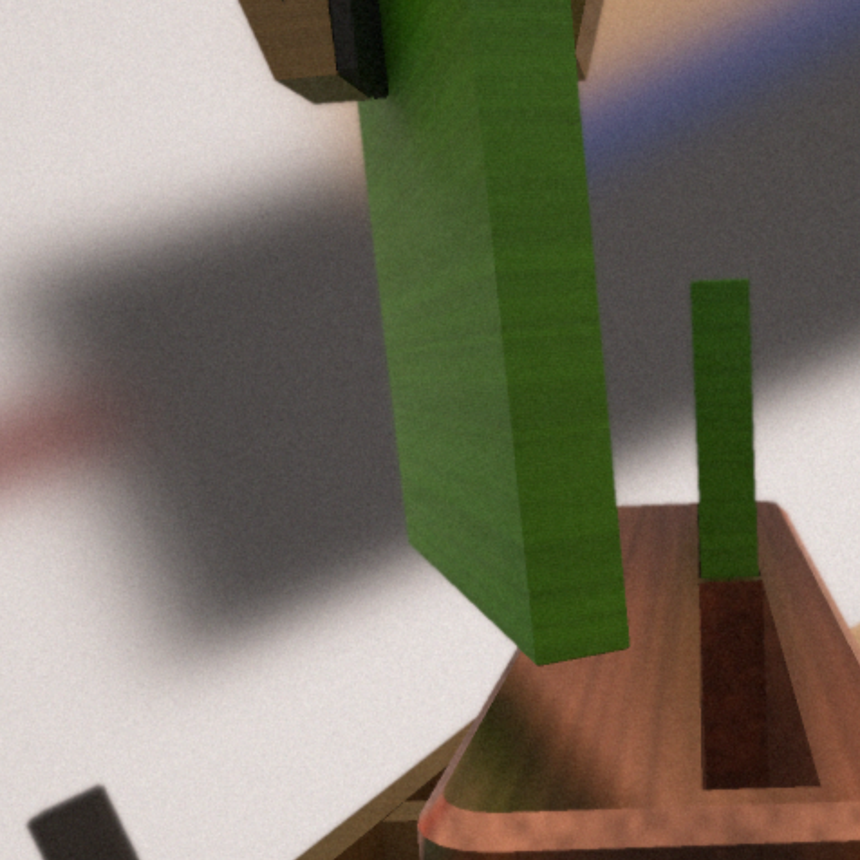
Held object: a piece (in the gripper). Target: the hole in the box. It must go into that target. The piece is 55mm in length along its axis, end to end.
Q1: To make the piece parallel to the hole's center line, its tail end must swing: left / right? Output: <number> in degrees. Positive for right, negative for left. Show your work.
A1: Leading end at x=491, y=584
30 mm back along its center line: x=454, y=241
If it were straight, that would be at x=470, y=240
The difference has a component of 15.7 px left
At about 11.82 px/mm, that's 15.7 / 11.82 = 1.3 mm
Its tail end leans asin(1.3 / 30) = 2° that way, so its leading end points right
Final answer: 2
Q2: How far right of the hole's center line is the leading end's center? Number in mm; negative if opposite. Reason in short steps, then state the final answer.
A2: Leading end at x=491, y=584, hole at x=741, y=653
Gap along the axis ≈ 5.6 mm
Pushed straight in, it lands at x=495, y=645
Its miss has a component of 245.0 px left
Scale that way ≈ 11.53 px/mm
Offset = 245.0 / 11.53 = 21.2 mm
Final answer: -21.2
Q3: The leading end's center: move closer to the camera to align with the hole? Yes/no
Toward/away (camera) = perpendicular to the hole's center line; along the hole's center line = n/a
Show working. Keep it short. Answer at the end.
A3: Leading end at x=491, y=584, hole at x=741, y=653
Gap along the axis ≈ 5.6 mm
Pushed straight in, it lands at x=495, y=645
Its miss has a component of 22.9 px farther from the camera
Scale that way ≈ 3.15 px/mm
Offset = 22.9 / 3.15 = 7.3 mm
Final answer: yes
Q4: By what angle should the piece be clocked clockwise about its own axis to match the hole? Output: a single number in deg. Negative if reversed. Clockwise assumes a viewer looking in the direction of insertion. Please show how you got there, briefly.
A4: Across its leading end, its midline runs from x=455, y=590 to x=527, y=578
Matched to the hole, that would run from x=455, y=587 to x=527, y=581
So it's rolled about 23° counterclockwise
Final answer: 23
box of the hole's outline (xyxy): [698, 580, 821, 790]
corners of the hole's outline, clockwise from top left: x=698, y=582, x=762, y=580, x=821, y=786, x=701, y=790
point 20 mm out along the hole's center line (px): x=733, y=416
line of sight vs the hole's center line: 74°
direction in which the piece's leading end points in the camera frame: [0.08, 0.99, 0.13]
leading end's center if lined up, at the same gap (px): x=739, y=589
